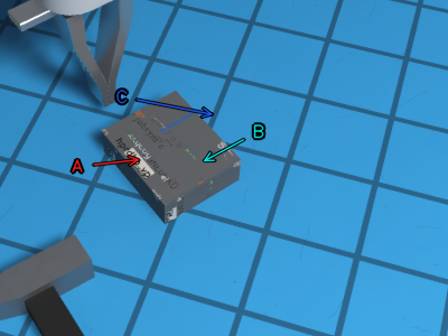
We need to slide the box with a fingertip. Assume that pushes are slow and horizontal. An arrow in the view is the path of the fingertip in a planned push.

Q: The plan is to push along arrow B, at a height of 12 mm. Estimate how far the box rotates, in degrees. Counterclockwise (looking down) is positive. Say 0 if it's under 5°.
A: -8
